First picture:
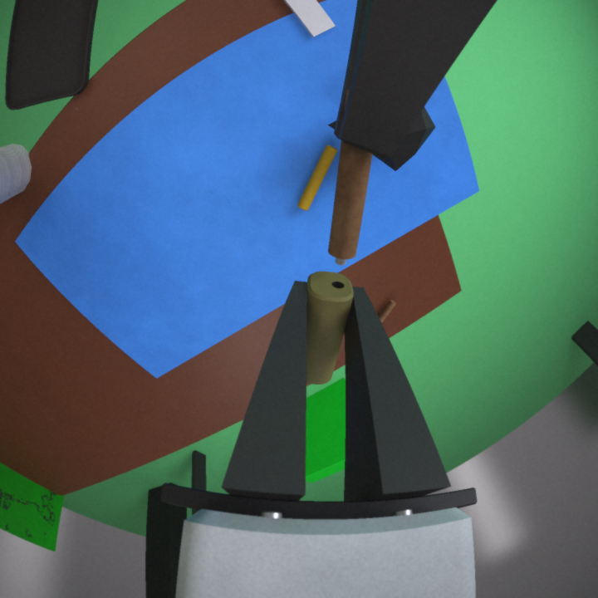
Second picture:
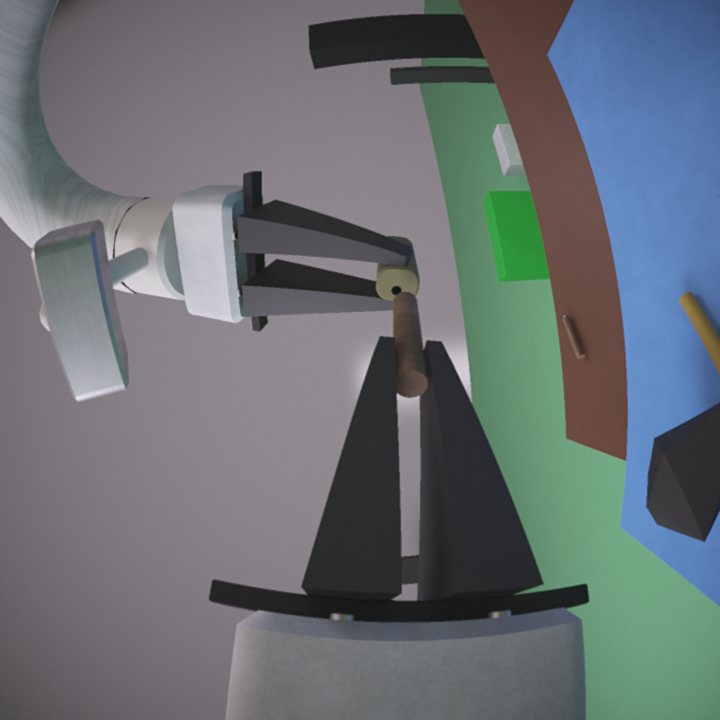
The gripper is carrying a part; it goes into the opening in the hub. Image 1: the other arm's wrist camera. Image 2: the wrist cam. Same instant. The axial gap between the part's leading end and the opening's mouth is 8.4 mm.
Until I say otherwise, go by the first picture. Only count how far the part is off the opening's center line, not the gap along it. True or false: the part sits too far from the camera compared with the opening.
True
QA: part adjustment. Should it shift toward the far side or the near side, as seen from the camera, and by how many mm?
Near side, 3.8 mm
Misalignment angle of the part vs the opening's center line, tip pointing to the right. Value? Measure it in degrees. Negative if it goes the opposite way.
2
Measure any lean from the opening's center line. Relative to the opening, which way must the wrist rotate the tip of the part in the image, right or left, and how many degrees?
Left, 2 degrees
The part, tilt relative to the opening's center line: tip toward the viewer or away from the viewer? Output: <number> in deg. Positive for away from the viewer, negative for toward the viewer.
1
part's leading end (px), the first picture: (340, 262)
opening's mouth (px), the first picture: (338, 284)
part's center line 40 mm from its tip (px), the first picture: (354, 166)
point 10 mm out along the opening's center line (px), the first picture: (342, 264)
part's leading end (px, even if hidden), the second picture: (404, 298)
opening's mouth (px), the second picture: (396, 290)
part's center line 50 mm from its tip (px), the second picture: (408, 355)
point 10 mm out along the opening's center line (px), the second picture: (396, 299)
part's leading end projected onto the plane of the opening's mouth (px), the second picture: (404, 291)
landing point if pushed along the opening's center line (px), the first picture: (336, 279)
